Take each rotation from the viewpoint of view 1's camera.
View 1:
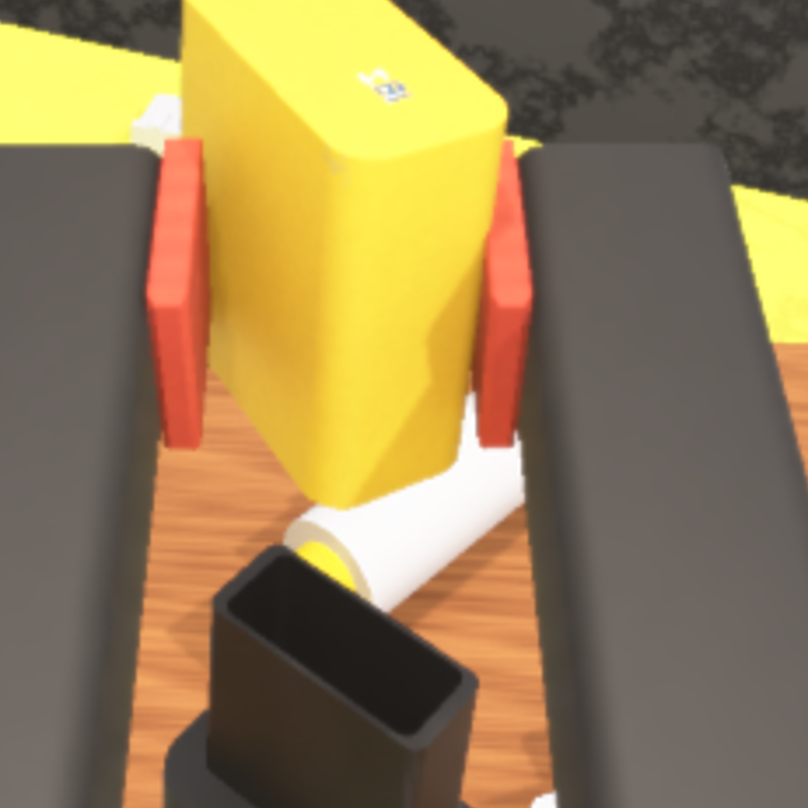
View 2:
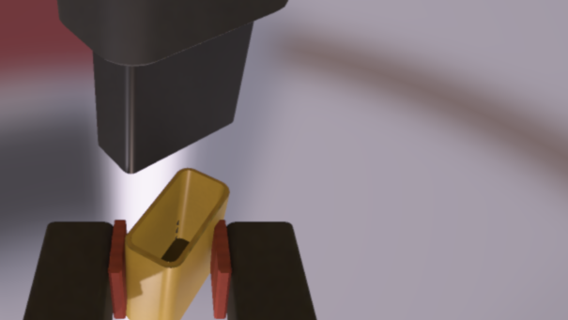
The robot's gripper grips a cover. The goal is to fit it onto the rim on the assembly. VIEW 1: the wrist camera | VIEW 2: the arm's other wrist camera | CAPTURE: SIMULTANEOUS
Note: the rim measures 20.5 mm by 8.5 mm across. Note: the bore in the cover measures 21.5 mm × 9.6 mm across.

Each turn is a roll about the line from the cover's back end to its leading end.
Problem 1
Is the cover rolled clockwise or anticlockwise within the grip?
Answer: anticlockwise

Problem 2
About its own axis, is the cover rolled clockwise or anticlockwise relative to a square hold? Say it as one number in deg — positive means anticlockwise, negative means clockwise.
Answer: 30
